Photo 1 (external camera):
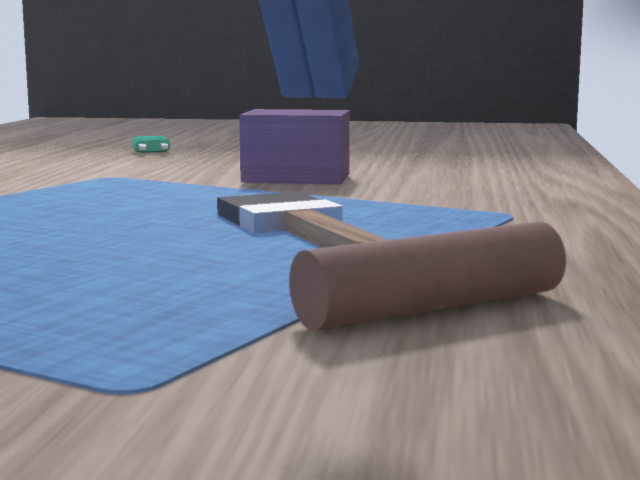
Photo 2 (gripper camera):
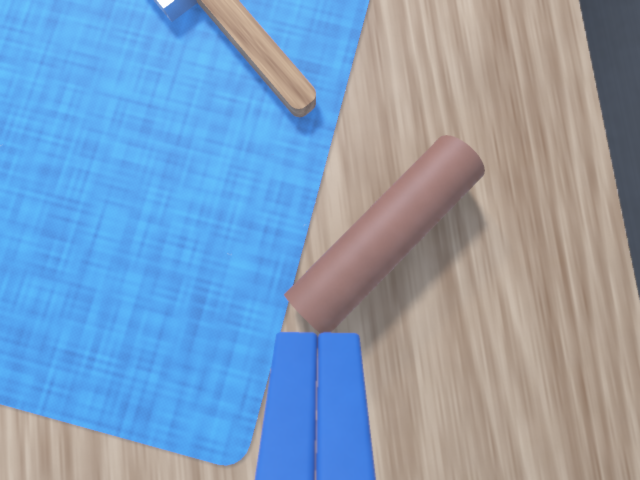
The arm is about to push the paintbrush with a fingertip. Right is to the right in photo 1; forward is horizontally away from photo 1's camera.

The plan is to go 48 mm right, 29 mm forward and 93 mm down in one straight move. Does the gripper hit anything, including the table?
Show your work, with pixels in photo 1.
Path of the gripper's tip: (321, 81) to (430, 295)
Height above the table: 102 mm to 8 mm
After 74 mm, a finger hits the rod at (368, 248).
Answer: Yes
